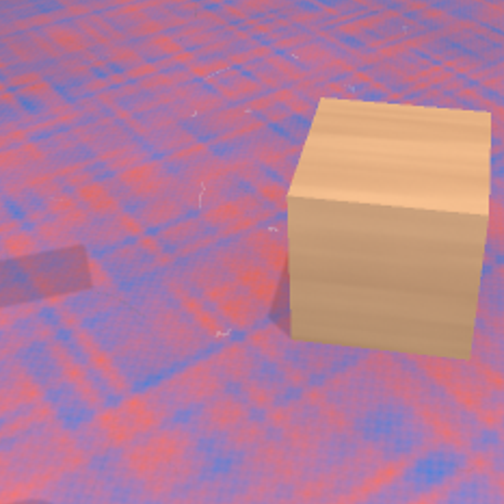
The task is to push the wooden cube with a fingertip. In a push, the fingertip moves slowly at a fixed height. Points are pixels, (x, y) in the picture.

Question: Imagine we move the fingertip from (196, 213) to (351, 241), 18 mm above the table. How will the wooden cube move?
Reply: It slides, and turns counterclockwise by about 30° (seen from above).
